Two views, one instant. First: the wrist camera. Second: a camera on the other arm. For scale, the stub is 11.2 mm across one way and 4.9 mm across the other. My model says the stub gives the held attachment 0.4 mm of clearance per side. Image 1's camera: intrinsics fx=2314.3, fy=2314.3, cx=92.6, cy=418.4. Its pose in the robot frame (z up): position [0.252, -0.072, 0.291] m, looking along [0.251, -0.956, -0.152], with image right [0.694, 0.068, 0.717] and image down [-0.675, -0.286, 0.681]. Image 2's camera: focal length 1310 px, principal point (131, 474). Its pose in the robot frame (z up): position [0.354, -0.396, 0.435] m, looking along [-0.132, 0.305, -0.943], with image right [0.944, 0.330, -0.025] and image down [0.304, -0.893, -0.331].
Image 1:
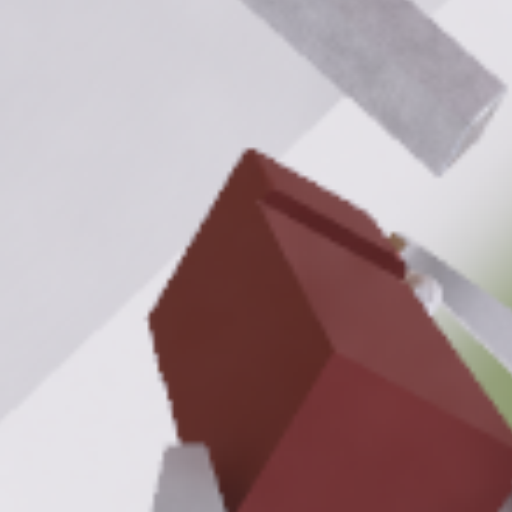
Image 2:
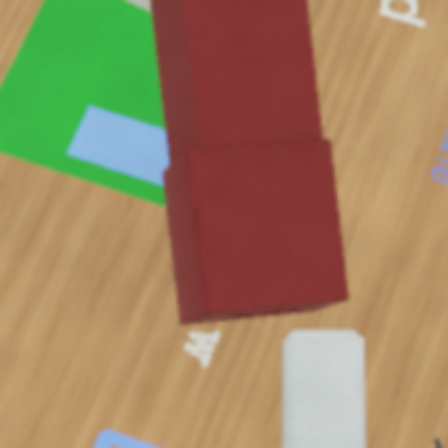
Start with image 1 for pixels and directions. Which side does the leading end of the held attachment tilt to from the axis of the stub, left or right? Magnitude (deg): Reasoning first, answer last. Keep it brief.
Leading end at (258, 269)
50 mm back along its center line: (316, 395)
If it were straight, that would be at (309, 298)
The difference has a component of 8.6 px right
At about 11.37 px/mm, that's 8.6 / 11.37 = 0.8 mm
Its rear end leans asin(0.8 / 50) = 1° that way, so its leading end points left
Final answer: 1° left

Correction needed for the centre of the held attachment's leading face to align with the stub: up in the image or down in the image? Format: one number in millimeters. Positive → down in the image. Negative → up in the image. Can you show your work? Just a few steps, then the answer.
Leading end at (258, 269), stub at (402, 318)
Gap along the axis ≈ 6.3 mm
Pushed straight on, it lands at (253, 266)
Its miss has a component of 51.5 px up in the image
Scale that way ≈ 8.95 px/mm
Offset = 51.5 / 8.95 = 5.8 mm
Final answer: 5.8

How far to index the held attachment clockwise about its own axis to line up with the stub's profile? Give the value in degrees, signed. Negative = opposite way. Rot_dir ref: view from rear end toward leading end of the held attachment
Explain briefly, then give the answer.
Across its leading end, its midline runs from (207, 357) to (311, 180)
Matched to the stub, that would run from (189, 345) to (329, 192)
So it's rolled about 12° counterclockwise
Final answer: 12

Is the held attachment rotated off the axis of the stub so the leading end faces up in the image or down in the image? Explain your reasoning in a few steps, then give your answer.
Leading end at (258, 269)
50 mm back along its center line: (316, 395)
If it were straight, that would be at (309, 298)
The difference has a component of 97.9 px down in the image
At about 11.36 px/mm, that's 97.9 / 11.36 = 8.6 mm
Its rear end leans asin(8.6 / 50) = 10° that way, so its leading end points up in the image
Final answer: Up

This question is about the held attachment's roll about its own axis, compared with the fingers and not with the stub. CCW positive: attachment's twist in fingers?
-28°

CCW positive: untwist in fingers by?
+28°
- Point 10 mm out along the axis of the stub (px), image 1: (416, 324)
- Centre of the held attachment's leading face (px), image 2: (262, 313)
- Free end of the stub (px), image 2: (322, 332)
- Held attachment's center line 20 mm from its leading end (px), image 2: (247, 181)
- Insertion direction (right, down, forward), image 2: [0.00, 1.00, -0.09]
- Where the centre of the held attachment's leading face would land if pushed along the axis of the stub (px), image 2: (263, 354)
